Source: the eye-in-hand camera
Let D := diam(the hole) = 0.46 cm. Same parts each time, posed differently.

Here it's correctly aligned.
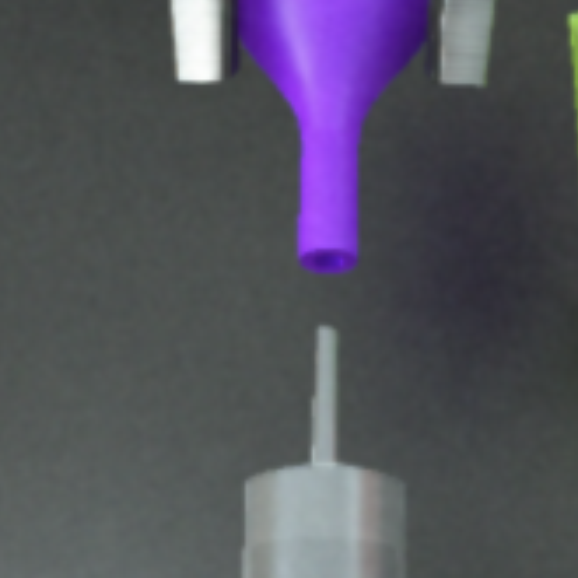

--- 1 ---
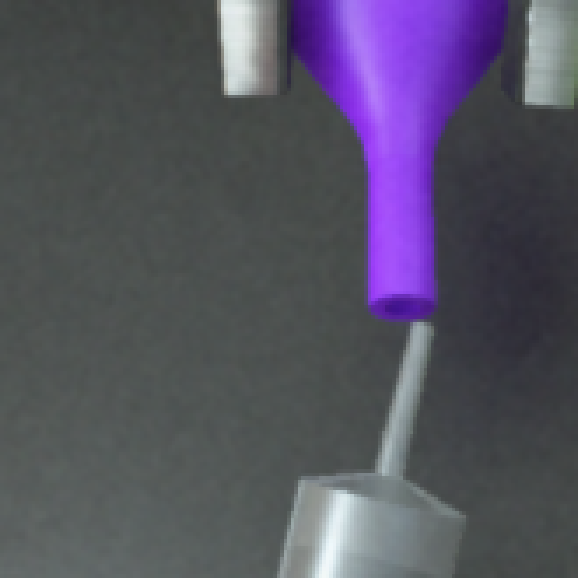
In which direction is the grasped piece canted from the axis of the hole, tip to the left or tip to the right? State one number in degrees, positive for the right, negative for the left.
14

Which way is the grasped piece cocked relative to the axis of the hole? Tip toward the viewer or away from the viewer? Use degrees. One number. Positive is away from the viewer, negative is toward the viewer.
-14

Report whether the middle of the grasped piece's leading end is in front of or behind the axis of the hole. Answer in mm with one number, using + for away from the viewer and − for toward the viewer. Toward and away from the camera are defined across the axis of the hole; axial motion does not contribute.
0.3
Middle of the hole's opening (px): (402, 308)

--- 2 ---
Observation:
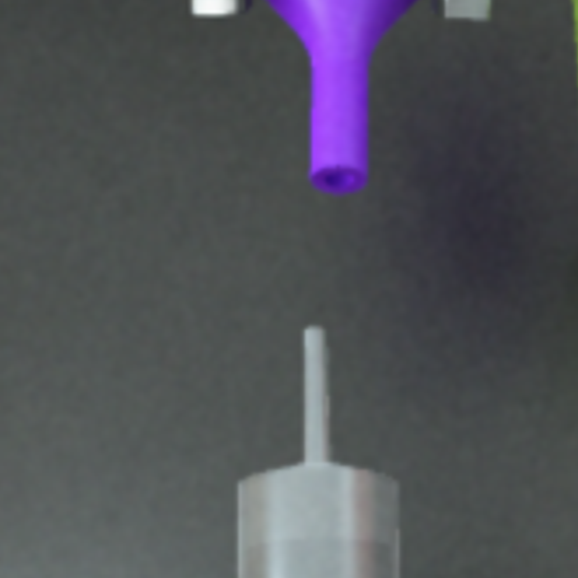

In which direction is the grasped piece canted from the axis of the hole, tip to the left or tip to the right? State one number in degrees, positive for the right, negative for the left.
-2

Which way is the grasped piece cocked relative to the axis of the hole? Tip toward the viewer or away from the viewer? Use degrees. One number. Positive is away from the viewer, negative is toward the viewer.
0

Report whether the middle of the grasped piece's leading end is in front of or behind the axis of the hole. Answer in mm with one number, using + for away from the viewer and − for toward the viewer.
-0.3
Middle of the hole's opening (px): (338, 180)

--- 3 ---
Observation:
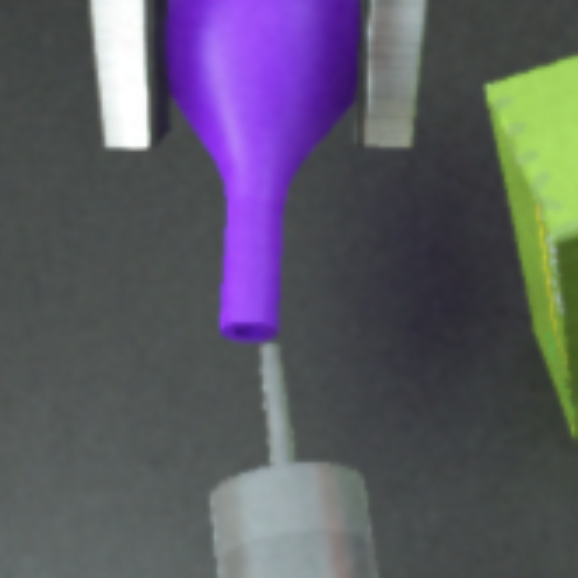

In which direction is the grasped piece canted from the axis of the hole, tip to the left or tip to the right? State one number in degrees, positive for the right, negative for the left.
-8

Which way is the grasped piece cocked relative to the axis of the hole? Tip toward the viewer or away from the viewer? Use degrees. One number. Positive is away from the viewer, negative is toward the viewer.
7

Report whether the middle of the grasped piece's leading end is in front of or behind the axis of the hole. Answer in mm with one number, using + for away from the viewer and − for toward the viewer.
0.3
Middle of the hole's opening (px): (249, 332)

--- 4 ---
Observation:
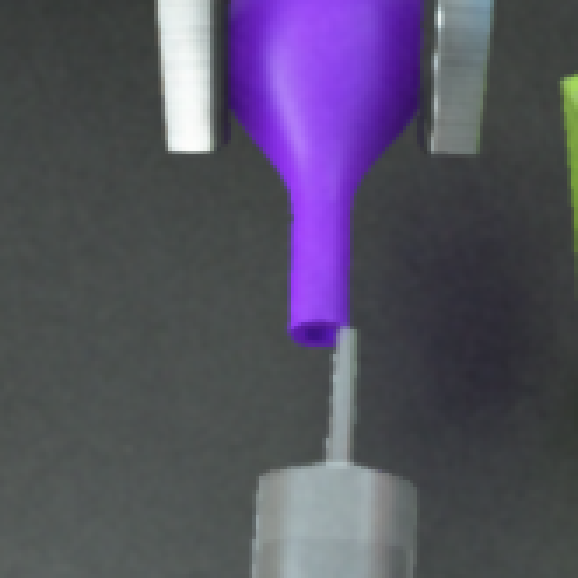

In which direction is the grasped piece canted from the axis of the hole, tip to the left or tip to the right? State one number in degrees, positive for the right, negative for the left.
3

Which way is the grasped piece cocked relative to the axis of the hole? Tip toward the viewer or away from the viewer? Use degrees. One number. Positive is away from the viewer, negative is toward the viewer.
-5

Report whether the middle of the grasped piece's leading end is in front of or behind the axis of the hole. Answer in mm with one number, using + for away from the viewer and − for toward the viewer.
-1.6
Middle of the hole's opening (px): (319, 334)

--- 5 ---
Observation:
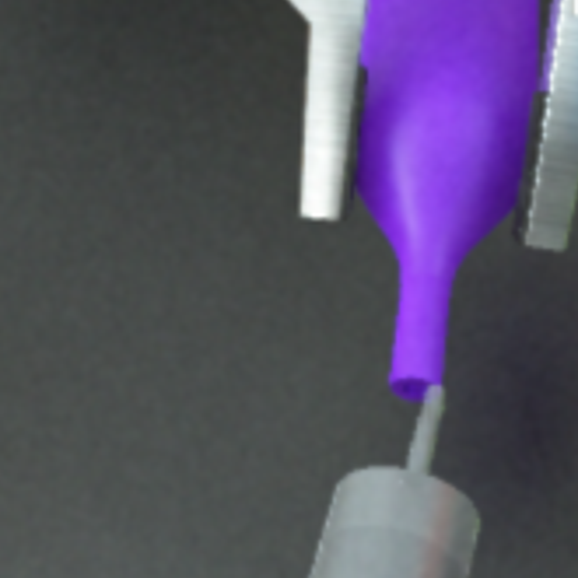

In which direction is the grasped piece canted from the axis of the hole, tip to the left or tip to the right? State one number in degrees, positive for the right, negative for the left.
7

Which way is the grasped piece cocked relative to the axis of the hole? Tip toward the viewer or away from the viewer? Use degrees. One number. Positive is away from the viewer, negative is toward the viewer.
10

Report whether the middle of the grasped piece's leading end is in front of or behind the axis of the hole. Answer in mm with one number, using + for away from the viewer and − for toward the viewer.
-7.9
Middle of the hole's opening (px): (415, 389)

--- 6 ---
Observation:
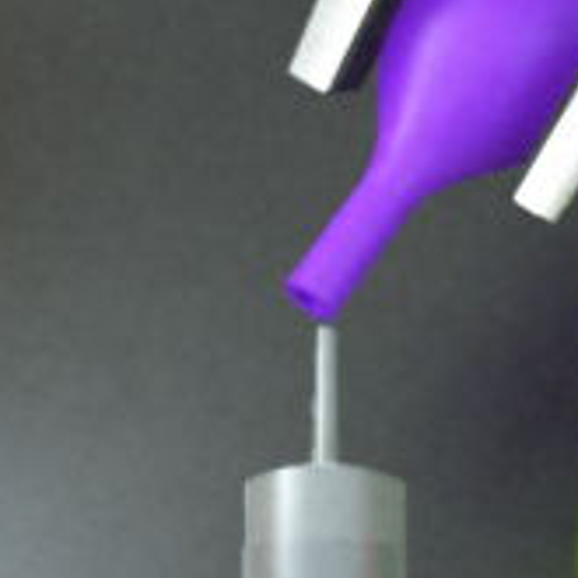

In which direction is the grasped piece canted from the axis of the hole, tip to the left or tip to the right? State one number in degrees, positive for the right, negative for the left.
-31

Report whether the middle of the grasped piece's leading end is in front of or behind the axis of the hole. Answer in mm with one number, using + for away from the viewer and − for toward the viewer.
-3.1
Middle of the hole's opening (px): (309, 301)

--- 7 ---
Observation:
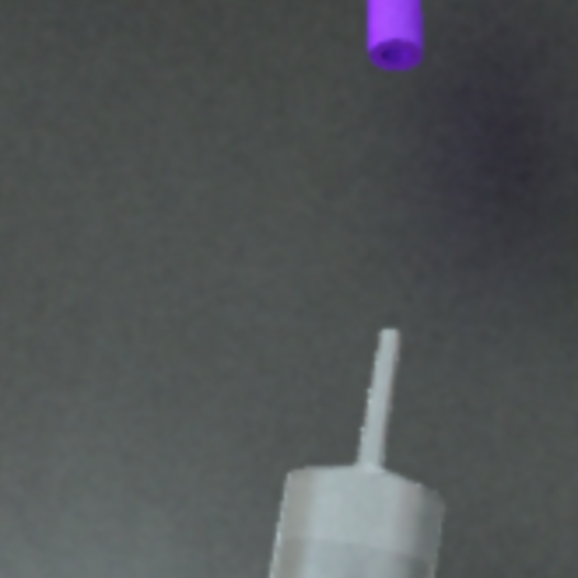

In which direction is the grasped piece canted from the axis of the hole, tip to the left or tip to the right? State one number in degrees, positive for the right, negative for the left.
9

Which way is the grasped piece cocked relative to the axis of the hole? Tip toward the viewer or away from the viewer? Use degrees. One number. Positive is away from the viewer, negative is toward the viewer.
-2

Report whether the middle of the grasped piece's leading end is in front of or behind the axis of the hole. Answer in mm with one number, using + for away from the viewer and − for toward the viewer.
-0.1
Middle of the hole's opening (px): (396, 55)
